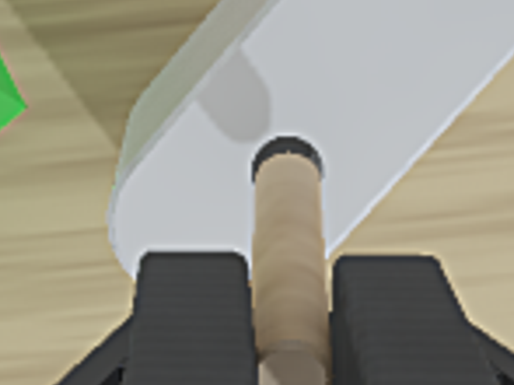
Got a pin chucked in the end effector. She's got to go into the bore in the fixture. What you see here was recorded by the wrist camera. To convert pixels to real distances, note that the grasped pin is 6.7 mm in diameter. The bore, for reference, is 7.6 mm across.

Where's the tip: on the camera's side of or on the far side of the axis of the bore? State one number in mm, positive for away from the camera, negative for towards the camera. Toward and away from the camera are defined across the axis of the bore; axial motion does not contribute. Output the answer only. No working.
-0.1
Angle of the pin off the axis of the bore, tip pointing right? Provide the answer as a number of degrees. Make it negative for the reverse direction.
4
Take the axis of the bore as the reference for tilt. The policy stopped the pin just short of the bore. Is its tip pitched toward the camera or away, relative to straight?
Its tip is pitched toward the camera.
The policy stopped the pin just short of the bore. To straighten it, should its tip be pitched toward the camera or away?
Its tip should be pitched away from the camera.
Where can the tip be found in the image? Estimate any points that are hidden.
x=287, y=181
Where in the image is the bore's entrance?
x=287, y=171
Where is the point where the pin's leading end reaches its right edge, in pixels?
x=314, y=176
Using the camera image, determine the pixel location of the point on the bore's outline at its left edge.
x=251, y=178
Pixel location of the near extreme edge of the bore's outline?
x=280, y=136
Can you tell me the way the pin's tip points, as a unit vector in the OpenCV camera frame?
[0.03, -0.48, 0.88]
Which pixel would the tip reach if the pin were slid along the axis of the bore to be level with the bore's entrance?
x=285, y=170
